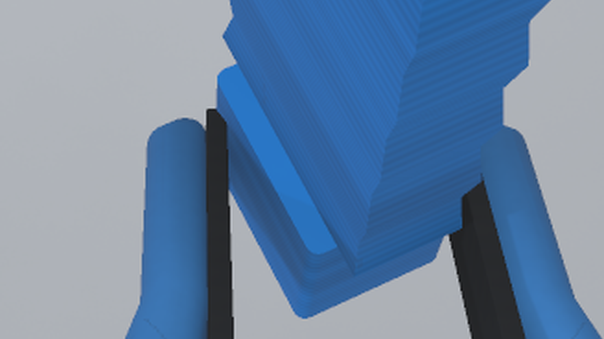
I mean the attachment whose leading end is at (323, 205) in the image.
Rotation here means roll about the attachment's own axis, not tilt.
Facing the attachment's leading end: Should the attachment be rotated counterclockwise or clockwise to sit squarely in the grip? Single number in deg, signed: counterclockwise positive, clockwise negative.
25.7
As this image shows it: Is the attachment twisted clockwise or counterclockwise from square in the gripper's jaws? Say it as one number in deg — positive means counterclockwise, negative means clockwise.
25.7
